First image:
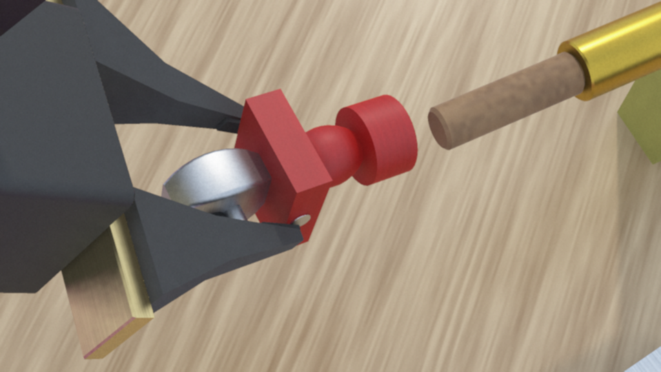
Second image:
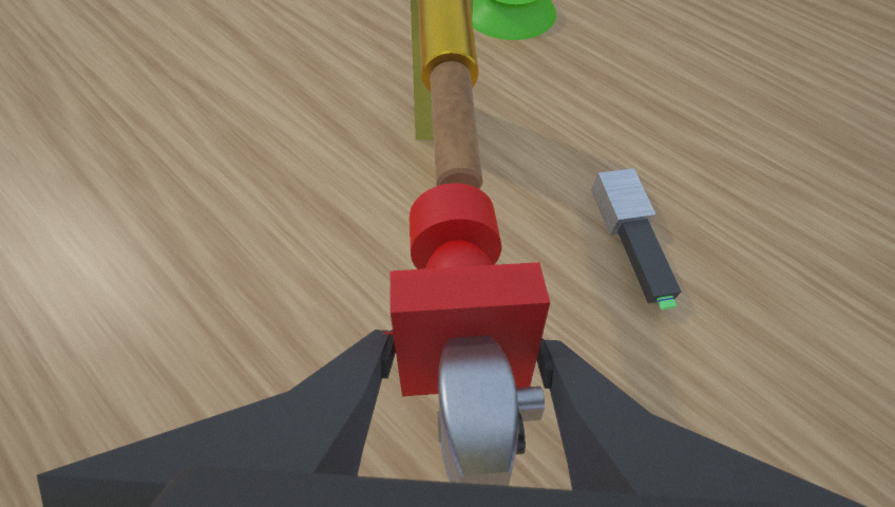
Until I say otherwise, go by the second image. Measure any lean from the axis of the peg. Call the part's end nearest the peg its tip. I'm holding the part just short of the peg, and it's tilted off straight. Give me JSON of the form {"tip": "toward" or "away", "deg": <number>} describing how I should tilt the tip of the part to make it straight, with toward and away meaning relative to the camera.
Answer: {"tip": "toward", "deg": 11.4}

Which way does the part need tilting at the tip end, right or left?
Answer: Right

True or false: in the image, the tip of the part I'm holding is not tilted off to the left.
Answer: False

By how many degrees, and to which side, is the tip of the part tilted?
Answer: 1.9° to the left

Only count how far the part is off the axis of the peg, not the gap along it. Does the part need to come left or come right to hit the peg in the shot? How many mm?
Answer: Right, 3 mm

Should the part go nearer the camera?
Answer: No

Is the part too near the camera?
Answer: Yes

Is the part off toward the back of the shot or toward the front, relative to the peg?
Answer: Toward the front
